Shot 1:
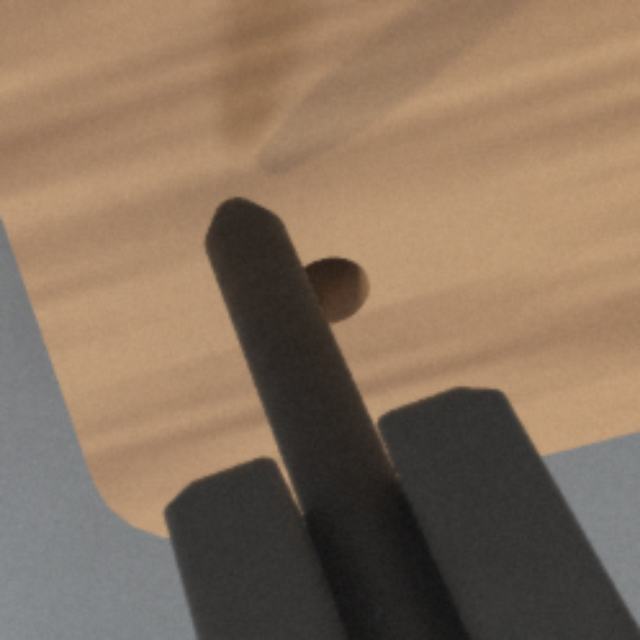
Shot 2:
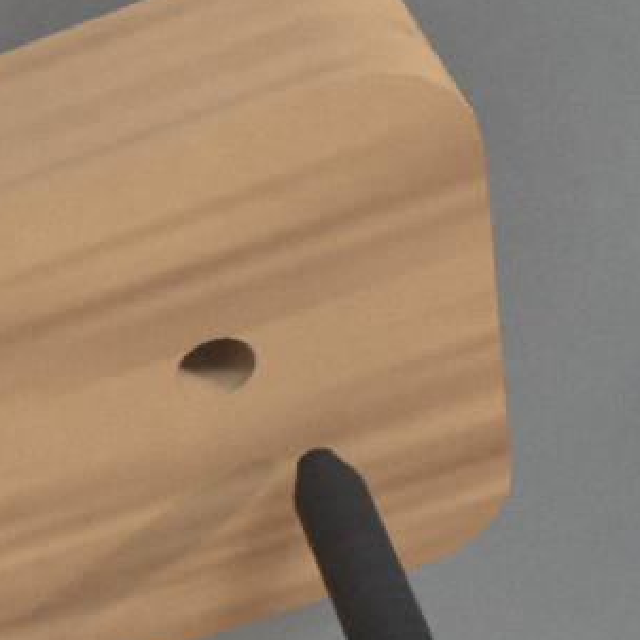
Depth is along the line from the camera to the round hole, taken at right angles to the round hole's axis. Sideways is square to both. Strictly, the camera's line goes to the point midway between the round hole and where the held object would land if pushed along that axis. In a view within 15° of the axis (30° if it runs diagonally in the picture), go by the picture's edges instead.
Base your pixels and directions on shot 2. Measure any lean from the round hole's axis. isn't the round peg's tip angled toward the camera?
yes
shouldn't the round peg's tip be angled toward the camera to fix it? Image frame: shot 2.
no
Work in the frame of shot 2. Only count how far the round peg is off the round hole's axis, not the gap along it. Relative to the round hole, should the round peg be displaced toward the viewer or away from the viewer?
Toward the viewer
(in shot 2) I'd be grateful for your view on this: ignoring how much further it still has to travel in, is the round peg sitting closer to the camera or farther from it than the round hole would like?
farther
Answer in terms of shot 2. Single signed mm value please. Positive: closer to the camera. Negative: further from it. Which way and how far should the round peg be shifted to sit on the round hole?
11.1
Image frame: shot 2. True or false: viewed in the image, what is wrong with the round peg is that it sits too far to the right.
True
